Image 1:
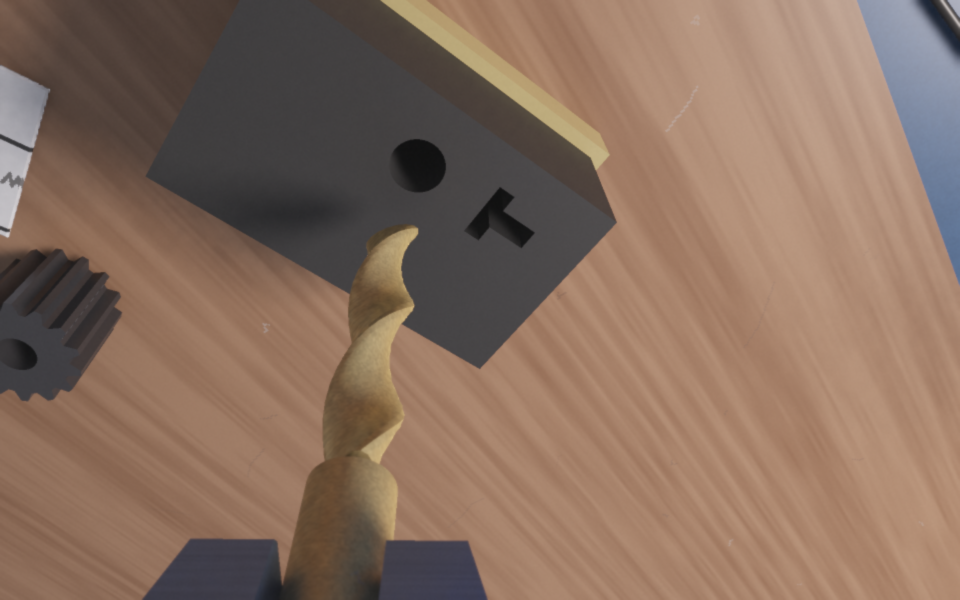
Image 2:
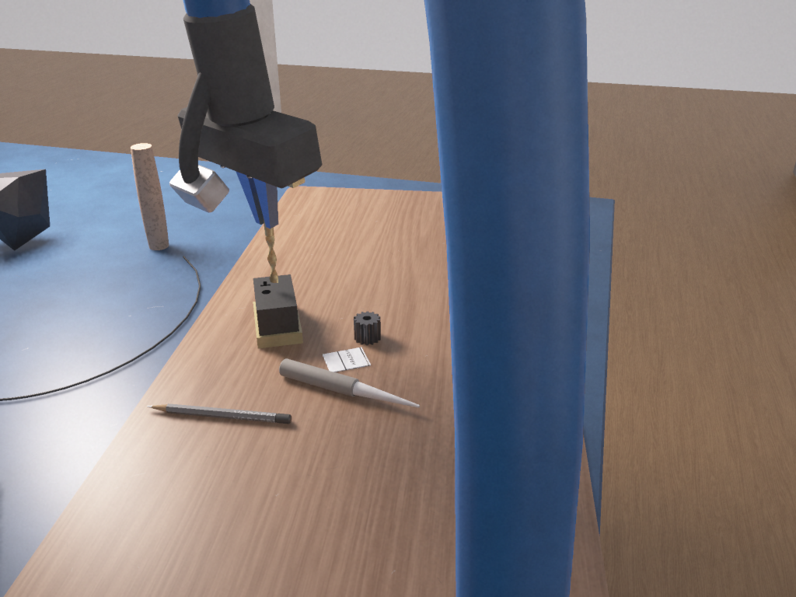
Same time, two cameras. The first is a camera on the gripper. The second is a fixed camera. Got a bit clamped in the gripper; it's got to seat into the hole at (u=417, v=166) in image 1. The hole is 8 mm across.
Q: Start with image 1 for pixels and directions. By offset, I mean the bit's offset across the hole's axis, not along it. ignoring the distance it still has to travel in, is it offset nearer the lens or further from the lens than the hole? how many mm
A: further from the lens, 7.5 mm
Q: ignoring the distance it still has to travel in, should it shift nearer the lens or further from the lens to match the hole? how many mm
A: nearer the lens, 7.5 mm
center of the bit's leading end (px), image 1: [392, 238]
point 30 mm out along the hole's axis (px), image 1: [404, 276]
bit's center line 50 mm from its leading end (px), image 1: [344, 537]
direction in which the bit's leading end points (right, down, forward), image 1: [-0.02, -0.55, 0.84]
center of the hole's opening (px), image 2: [266, 292]
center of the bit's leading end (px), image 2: [274, 282]
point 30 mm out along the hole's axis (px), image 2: [263, 261]
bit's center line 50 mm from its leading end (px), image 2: [269, 229]
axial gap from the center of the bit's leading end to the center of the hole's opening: 8.2 mm
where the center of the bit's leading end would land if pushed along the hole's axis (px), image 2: [275, 290]
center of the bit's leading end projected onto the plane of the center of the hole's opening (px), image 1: [396, 211]
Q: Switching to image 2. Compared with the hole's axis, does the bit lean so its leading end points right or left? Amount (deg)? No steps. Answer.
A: 0 deg
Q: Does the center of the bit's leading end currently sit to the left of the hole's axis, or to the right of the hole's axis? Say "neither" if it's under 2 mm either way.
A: right
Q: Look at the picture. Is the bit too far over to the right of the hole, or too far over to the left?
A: right
